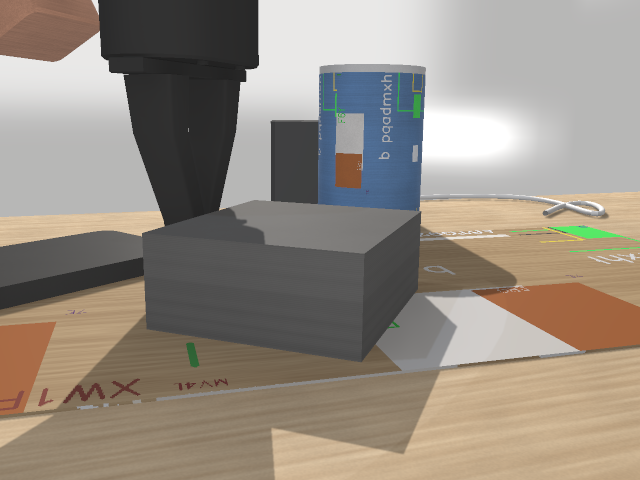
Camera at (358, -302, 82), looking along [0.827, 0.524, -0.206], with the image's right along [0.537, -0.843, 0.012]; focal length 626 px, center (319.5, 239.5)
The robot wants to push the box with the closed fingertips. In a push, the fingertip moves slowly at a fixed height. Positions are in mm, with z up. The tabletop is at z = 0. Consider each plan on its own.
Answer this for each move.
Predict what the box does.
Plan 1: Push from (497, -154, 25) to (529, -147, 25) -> It slides, and turns clockwise by about 10° (seen from above).
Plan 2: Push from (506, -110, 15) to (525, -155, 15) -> It slides, and turns counterclockwise by about 20° (seen from above).
